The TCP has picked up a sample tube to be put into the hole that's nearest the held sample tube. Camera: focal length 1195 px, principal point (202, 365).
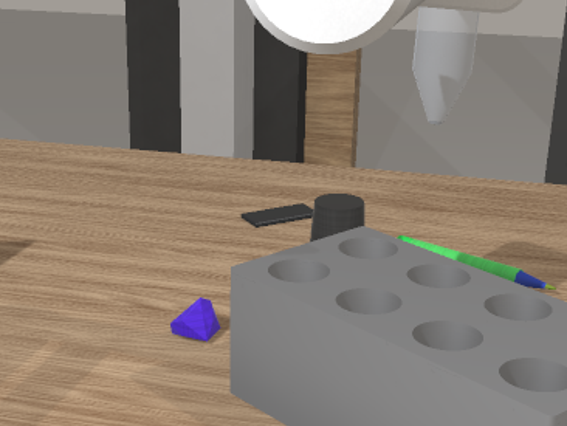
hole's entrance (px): (438, 275)
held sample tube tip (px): (435, 122)
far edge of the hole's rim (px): (439, 264)
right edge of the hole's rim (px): (470, 278)
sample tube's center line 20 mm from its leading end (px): (441, 75)
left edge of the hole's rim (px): (406, 273)
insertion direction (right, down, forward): [0.01, 0.89, 0.45]
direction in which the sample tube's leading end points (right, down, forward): [-0.04, 0.90, 0.43]
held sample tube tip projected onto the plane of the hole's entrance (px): (423, 264)
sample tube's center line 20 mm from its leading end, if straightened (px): (439, 75)
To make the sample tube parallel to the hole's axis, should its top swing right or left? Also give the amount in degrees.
2° left
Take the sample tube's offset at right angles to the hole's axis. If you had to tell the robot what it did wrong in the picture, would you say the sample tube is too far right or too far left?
I'd say it's too far left.
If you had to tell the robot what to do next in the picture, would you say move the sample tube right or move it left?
I'd say move it right.
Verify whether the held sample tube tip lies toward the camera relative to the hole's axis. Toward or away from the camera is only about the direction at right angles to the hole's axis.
no
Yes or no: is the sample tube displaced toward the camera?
No
